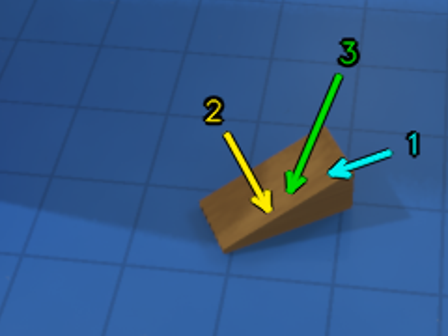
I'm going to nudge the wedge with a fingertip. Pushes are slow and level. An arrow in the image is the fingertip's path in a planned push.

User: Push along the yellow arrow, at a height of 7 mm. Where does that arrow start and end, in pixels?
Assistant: From [227, 134] to [267, 209]

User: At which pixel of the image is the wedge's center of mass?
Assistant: [291, 188]

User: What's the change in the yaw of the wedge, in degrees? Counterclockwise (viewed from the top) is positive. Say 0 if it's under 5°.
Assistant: 42
